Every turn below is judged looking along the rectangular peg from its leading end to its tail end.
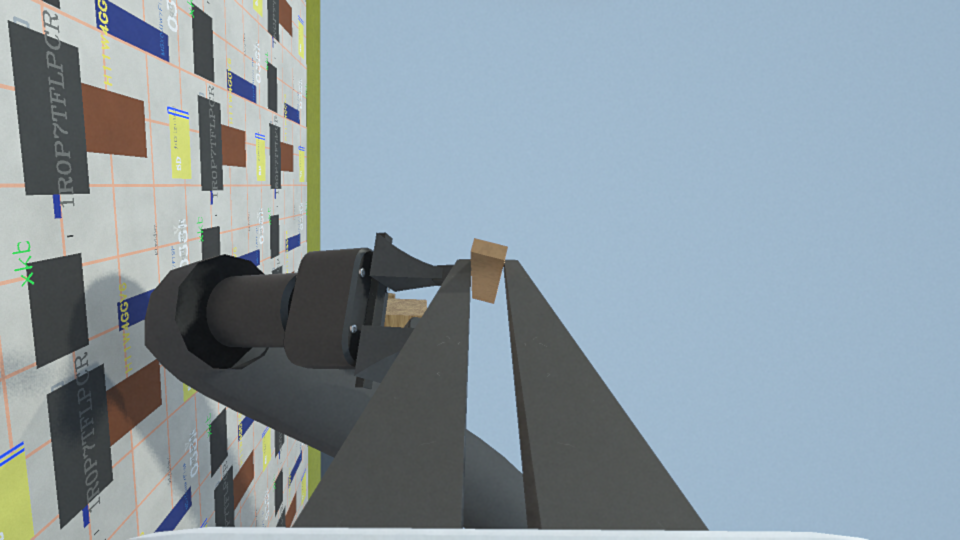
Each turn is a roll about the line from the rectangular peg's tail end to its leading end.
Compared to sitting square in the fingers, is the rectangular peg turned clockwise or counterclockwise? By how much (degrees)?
Counterclockwise, 14 deg
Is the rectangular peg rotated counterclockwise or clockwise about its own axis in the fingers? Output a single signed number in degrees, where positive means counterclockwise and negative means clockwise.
14
